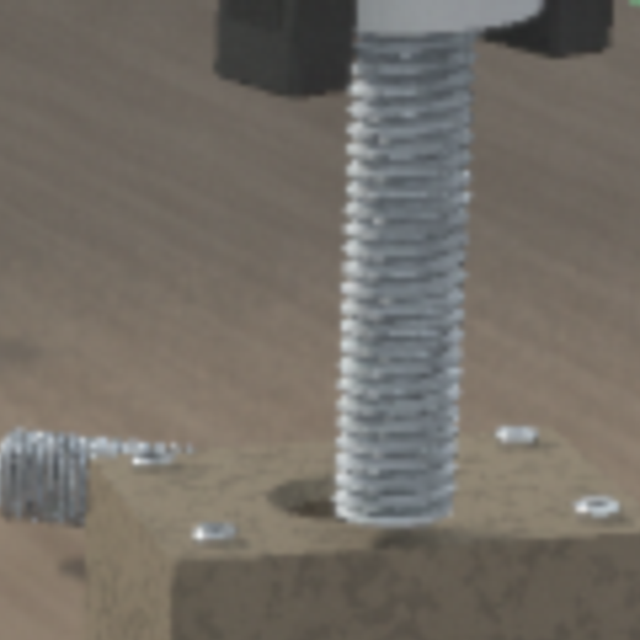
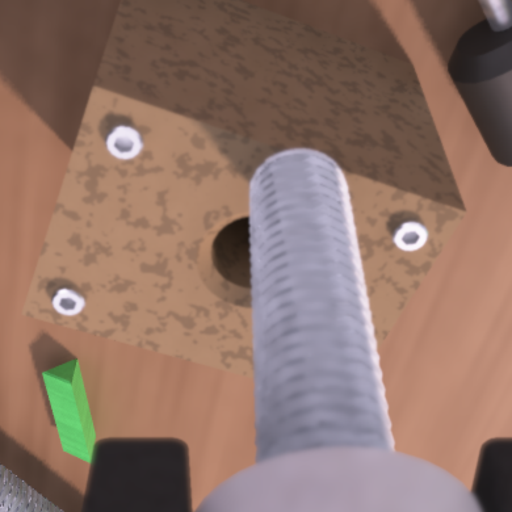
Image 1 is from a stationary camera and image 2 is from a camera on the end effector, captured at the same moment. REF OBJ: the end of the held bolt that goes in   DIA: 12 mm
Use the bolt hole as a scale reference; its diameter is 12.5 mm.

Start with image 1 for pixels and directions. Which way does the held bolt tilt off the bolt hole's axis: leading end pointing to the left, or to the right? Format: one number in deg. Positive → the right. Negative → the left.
1.1

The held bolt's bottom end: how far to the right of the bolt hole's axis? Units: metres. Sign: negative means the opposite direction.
0.005

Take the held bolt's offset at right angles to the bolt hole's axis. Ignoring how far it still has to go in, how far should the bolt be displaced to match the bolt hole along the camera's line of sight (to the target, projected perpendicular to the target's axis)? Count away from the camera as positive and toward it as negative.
+14 mm
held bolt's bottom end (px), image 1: (393, 511)
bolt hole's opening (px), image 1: (348, 498)
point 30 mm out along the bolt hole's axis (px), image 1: (365, 206)
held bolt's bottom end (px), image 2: (297, 187)
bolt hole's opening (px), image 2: (257, 262)
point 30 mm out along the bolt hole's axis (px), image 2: (259, 435)
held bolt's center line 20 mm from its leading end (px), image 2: (308, 294)
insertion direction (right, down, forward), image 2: [0.00, -0.57, 0.82]
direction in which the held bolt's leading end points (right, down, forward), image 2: [-0.01, -0.59, 0.81]
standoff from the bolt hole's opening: 0.003 m
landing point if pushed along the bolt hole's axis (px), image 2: (296, 174)
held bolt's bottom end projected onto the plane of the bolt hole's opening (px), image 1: (392, 539)

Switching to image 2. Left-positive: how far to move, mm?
6 mm

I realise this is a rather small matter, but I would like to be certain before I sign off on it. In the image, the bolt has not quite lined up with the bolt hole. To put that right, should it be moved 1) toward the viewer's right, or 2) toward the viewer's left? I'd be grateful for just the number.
2

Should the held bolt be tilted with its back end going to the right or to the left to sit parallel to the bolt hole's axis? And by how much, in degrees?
0.6° left

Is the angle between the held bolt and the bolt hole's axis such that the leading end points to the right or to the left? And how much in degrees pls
0.6° left
